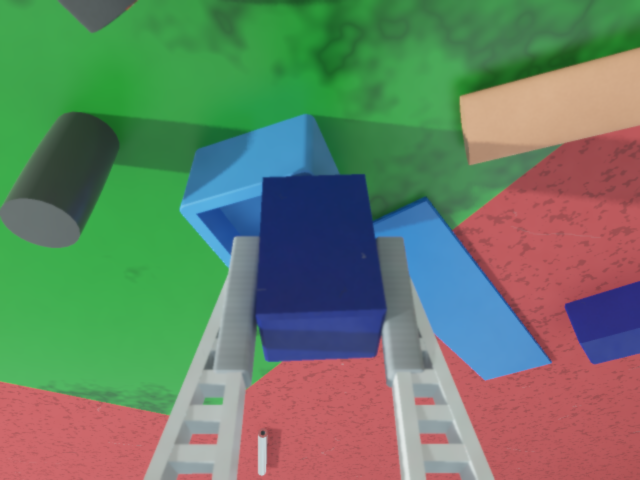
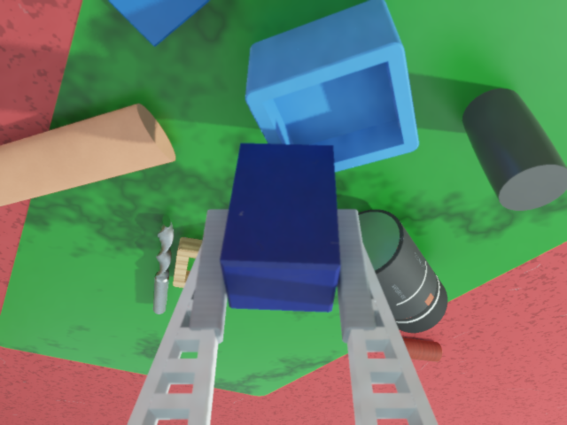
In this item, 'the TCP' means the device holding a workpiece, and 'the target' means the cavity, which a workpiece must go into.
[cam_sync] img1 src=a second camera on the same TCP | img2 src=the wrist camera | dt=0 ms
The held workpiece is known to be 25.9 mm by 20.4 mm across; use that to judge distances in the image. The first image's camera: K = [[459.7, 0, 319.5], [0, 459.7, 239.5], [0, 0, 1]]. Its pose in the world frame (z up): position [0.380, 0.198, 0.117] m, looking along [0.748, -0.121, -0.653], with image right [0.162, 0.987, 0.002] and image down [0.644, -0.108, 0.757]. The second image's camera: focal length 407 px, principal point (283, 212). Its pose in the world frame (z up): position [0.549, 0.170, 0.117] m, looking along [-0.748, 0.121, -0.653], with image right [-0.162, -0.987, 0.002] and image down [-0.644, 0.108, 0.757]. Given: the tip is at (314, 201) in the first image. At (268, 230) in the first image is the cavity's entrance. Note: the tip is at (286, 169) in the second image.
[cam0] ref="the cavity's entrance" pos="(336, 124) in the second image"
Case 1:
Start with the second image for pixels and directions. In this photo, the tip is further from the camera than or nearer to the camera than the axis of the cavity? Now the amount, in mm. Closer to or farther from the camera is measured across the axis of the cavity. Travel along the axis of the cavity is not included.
further, 13.0 mm

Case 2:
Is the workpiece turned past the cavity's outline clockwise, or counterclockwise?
clockwise

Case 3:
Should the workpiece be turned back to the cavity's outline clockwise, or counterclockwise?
counterclockwise

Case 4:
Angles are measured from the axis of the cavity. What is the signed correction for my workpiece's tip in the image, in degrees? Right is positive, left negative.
-2°

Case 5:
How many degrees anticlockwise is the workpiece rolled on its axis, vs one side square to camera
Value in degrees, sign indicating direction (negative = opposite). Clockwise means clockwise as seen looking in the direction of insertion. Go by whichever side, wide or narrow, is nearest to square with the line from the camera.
+2

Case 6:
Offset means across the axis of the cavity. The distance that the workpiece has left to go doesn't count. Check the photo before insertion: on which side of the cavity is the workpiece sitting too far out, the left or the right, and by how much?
The left, 15.1 mm

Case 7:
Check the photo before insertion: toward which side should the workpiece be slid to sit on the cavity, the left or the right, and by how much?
The right, 15.1 mm

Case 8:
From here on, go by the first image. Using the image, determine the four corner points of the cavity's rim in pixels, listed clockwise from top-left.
(195, 213), (302, 183), (335, 245), (241, 268)

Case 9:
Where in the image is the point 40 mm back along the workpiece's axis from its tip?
(321, 333)

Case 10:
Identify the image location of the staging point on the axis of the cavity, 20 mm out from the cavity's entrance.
(263, 285)

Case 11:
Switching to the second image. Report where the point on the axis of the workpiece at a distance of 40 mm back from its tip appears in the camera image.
(280, 285)

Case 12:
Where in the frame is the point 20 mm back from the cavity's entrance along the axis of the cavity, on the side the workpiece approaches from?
(343, 174)

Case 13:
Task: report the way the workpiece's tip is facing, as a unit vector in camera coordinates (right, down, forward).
[0.04, -0.75, 0.66]

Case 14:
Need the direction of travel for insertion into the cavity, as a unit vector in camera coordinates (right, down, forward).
[0.00, -0.76, 0.65]

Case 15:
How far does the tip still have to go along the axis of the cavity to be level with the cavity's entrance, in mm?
2.5 mm

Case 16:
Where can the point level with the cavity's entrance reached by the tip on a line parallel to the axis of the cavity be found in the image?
(286, 163)

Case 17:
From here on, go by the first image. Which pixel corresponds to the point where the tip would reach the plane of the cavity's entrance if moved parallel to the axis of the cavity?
(314, 194)

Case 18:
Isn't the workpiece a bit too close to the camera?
Yes

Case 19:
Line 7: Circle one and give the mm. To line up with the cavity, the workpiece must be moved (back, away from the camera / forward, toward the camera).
Back, away from the camera, 15.6 mm
